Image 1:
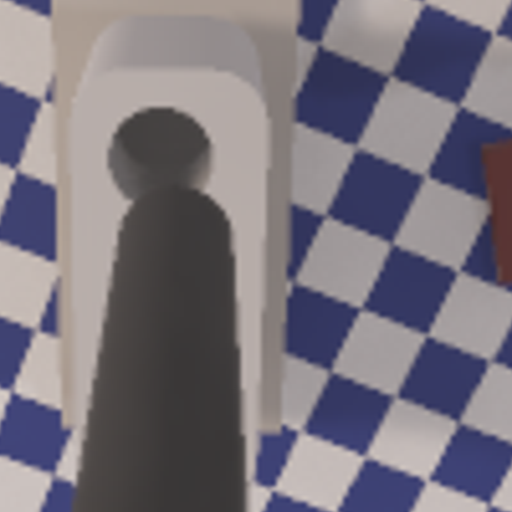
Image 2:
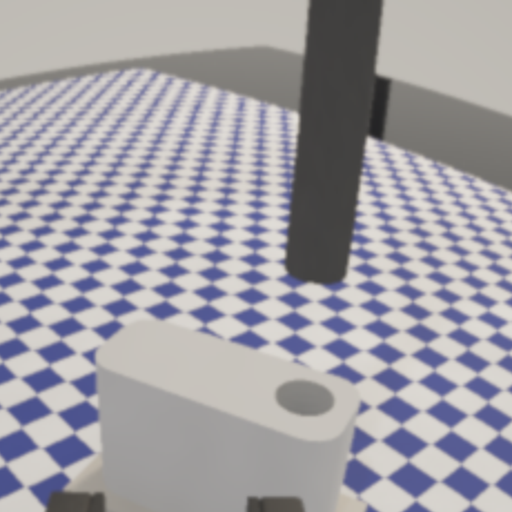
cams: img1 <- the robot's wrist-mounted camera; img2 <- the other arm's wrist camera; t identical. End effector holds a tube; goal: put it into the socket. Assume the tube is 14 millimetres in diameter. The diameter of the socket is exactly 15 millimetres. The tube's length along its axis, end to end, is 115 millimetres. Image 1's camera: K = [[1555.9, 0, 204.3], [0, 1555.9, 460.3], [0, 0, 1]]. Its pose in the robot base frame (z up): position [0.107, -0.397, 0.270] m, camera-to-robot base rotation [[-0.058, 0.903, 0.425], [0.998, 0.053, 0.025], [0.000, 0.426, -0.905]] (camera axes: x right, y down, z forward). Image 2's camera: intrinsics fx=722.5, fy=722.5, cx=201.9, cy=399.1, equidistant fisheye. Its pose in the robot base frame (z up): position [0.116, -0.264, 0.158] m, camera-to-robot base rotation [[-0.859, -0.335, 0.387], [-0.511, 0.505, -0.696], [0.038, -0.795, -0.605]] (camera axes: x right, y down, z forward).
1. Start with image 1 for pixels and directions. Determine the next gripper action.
Move the tube 2.7 mm left and 1.0 mm up in the image. Then guide it straight in.
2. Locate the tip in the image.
[175, 241]
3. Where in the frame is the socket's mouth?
[160, 159]
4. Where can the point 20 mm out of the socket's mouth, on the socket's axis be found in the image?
[156, 198]
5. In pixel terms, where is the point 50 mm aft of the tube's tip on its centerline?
[166, 404]
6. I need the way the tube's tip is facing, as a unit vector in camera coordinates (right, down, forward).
[0.00, -0.43, 0.90]
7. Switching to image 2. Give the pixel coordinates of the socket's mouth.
[304, 397]
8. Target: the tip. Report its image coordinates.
[315, 269]
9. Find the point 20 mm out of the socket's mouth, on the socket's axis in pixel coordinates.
[315, 328]
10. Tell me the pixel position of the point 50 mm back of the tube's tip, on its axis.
[342, 38]
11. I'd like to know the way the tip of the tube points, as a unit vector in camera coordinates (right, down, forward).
[-0.04, 0.80, 0.60]
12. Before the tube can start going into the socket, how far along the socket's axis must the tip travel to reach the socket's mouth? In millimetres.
36.0 mm
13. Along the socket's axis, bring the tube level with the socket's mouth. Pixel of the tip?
[297, 402]
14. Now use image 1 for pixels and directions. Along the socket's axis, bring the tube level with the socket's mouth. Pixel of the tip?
[180, 166]
